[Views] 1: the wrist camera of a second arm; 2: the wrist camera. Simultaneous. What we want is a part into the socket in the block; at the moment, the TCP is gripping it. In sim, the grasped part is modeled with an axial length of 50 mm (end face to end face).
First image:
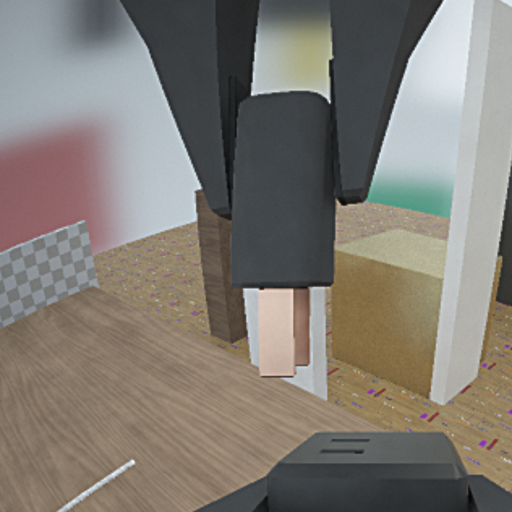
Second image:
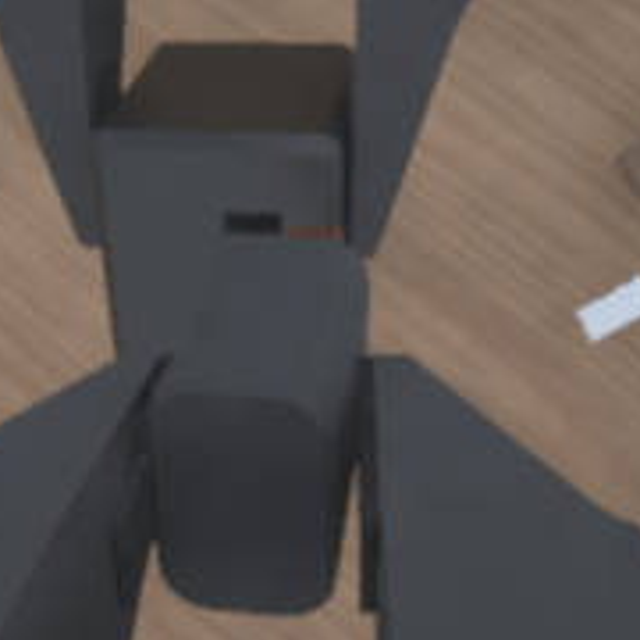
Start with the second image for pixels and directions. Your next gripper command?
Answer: Swing the part's rear end 3.6 degrees right and 7.5 degrees farther from the camera, pivoting on its tip. Shift the part 8.4 mm left and 9.3 mm farther from the camera. Then push it straight in.
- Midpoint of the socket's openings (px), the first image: [346, 445]
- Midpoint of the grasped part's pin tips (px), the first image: [286, 371]
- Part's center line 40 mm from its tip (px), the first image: [289, 160]
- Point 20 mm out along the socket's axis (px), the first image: [345, 347]
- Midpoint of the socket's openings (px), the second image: [253, 264]
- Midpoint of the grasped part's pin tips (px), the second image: [315, 279]
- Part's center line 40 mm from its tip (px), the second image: [260, 450]
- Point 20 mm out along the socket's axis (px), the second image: [231, 344]
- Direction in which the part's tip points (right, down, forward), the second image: [0.10, -0.37, 0.92]
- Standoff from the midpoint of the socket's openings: 15.5 mm
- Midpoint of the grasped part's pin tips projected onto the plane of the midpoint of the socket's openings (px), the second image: [325, 221]
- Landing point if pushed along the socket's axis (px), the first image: [289, 452]
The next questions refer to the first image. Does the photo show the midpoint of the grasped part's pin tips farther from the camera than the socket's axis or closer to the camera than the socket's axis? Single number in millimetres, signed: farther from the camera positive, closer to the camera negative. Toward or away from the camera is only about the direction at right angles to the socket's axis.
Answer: -5.1
